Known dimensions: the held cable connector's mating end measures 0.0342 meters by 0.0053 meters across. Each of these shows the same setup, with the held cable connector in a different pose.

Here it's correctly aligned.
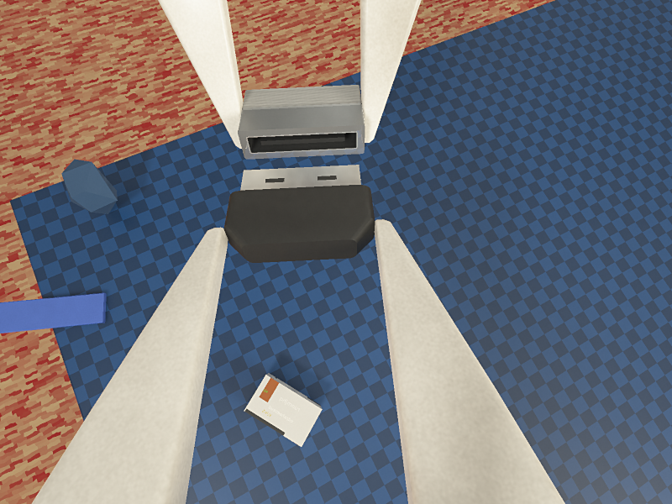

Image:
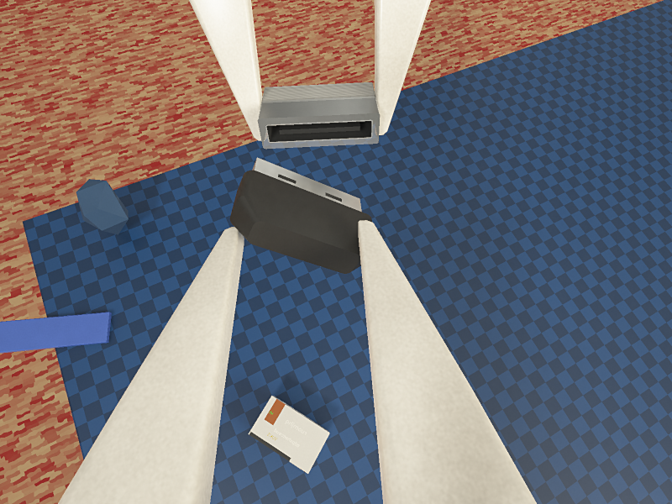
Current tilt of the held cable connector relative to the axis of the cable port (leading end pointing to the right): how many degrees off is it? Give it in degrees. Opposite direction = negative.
0

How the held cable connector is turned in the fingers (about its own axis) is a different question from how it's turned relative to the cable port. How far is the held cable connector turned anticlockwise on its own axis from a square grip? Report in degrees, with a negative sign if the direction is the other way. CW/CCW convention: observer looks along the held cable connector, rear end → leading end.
-29

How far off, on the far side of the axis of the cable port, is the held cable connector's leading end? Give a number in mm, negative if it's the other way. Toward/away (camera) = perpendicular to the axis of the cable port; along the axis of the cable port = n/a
6.1
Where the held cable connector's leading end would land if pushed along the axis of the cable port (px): [308, 146]
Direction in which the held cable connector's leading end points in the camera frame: [-0.05, -0.67, 0.74]

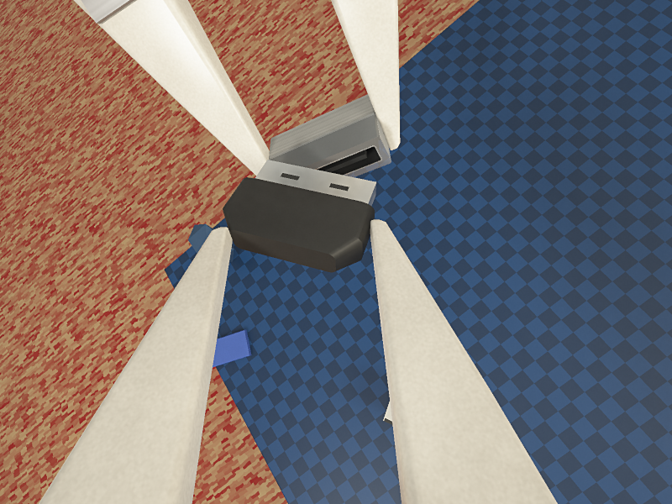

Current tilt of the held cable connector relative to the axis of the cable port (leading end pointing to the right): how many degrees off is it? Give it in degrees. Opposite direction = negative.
21

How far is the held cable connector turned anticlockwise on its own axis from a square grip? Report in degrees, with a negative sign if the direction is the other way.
0

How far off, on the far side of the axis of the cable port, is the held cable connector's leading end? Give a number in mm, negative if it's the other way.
-5.3
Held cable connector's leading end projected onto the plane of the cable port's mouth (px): [320, 160]
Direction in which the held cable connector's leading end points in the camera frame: [0.31, -0.76, 0.57]

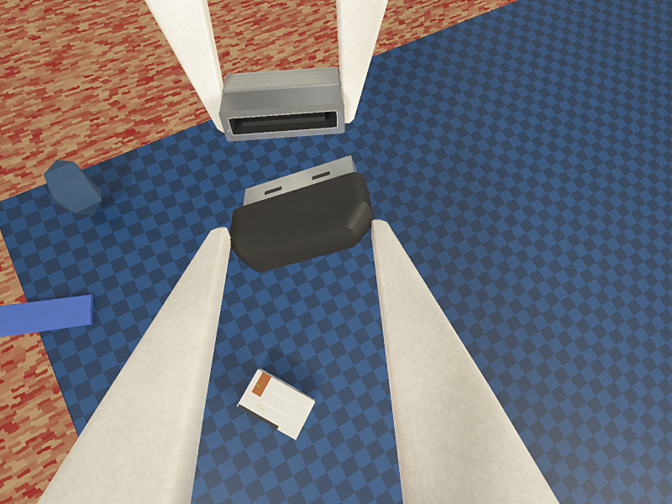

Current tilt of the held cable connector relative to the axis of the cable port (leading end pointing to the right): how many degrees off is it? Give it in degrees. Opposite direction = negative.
1

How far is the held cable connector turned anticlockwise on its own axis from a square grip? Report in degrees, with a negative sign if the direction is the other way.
17

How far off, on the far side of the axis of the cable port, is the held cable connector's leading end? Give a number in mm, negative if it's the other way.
4.3
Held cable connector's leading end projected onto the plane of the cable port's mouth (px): [298, 134]
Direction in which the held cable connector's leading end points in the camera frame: [-0.07, -0.75, 0.66]

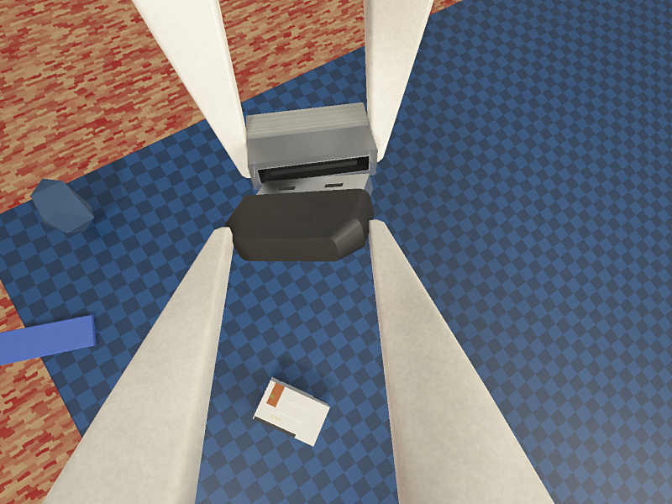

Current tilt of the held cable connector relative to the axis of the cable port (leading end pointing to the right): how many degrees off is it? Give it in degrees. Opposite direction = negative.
22

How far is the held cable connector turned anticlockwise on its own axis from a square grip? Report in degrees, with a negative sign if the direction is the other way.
13

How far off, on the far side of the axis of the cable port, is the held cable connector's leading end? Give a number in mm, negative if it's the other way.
-0.2
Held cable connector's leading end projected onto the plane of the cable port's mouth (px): [314, 169]
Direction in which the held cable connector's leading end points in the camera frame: [0.25, -0.68, 0.69]

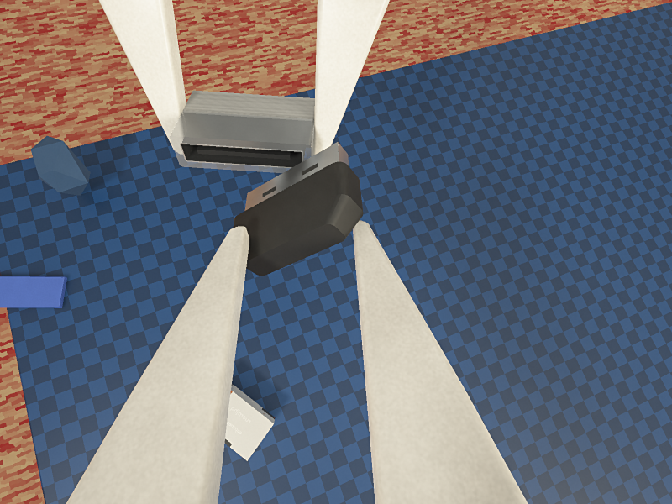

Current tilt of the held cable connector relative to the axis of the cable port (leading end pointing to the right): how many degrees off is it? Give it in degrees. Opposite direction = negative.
-5

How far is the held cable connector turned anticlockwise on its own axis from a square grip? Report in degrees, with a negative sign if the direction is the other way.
32

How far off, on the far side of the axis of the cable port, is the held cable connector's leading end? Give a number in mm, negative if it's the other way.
0.1
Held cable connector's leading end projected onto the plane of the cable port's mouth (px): [295, 170]
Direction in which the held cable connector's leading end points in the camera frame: [-0.04, -0.80, 0.60]

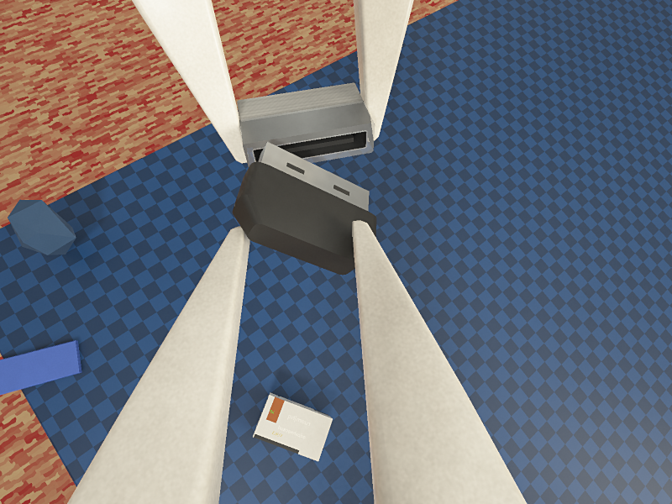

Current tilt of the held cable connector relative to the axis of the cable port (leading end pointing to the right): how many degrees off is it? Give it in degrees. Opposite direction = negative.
18

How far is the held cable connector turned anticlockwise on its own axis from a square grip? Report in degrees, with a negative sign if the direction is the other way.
-32

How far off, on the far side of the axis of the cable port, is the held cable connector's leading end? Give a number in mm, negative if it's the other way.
2.5
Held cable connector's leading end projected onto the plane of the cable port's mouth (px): [311, 155]
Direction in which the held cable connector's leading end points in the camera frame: [0.08, -0.80, 0.59]

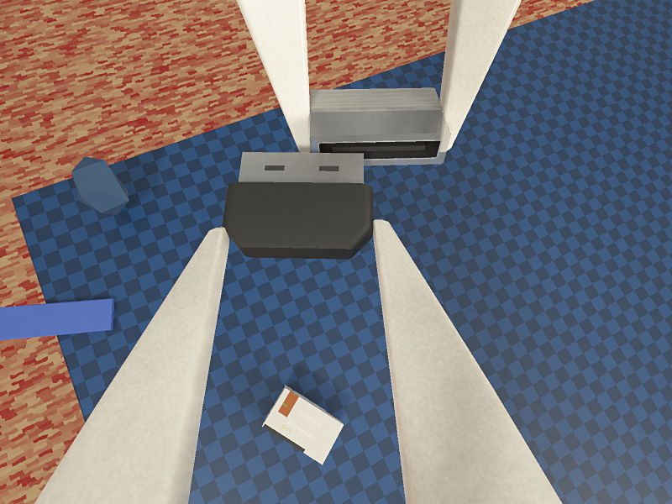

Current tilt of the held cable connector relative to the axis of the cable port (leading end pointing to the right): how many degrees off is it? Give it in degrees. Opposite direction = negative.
5

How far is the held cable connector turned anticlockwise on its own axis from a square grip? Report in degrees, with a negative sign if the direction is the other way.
1

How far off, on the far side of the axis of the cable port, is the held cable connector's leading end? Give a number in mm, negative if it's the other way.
-1.5
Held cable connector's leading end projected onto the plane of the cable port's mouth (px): [303, 152]
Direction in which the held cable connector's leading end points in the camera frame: [0.02, -0.93, 0.35]
